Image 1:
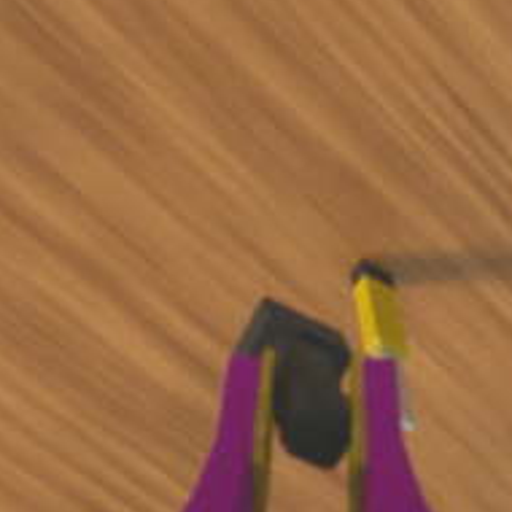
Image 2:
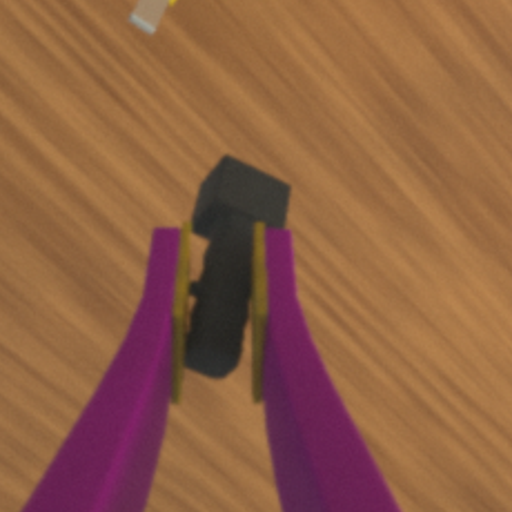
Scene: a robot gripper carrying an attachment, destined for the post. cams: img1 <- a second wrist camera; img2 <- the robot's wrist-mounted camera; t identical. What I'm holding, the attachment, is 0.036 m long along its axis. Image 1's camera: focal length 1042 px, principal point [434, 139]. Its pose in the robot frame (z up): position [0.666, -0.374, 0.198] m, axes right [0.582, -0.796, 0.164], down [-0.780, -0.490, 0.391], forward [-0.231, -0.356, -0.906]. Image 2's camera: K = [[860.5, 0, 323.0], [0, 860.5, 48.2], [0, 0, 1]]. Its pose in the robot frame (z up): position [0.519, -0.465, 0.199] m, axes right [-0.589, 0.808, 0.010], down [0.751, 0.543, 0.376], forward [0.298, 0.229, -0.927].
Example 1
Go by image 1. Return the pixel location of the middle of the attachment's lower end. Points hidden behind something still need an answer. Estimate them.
[287, 343]
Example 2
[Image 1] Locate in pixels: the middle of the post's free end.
[402, 424]
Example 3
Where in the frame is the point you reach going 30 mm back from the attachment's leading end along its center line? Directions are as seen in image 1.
[314, 417]
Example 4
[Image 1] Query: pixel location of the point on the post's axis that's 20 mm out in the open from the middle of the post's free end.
[420, 505]
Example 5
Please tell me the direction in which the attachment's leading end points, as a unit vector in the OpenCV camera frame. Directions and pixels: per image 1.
[-0.24, -0.12, 0.96]
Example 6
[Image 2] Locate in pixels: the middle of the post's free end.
[141, 25]
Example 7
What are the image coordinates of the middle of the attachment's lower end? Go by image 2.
[245, 184]
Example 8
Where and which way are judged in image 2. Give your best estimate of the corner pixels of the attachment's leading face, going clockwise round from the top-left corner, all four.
[225, 151], [293, 184], [264, 215], [198, 184]
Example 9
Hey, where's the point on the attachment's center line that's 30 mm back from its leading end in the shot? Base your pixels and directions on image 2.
[216, 328]
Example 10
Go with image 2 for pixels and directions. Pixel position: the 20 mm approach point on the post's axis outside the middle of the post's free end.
[118, 69]
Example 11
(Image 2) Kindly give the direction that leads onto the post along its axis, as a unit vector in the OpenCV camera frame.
[-0.01, -0.38, 0.93]
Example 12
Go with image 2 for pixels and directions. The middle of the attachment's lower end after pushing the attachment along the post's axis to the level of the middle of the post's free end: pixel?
[250, 153]
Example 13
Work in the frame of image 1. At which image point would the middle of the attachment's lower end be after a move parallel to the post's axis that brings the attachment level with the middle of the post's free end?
[285, 303]
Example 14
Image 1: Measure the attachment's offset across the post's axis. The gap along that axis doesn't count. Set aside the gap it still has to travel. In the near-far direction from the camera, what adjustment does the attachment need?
Move it farther from the camera.
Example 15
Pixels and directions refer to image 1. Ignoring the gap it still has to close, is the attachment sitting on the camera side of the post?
Yes
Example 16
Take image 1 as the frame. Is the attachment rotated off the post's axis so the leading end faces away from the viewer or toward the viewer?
Away
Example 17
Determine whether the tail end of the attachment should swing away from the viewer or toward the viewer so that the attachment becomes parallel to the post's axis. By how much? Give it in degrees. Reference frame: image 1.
Away, 16 degrees
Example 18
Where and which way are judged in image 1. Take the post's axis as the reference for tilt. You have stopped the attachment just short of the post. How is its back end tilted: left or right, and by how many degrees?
Right, 6°
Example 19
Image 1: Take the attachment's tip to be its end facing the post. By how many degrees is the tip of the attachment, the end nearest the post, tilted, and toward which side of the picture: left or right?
6° to the left
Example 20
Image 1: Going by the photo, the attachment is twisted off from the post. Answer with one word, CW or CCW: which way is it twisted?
CCW
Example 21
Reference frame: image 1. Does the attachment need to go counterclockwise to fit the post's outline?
No
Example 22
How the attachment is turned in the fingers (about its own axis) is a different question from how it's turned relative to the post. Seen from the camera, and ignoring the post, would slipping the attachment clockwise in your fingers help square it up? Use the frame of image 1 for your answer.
No
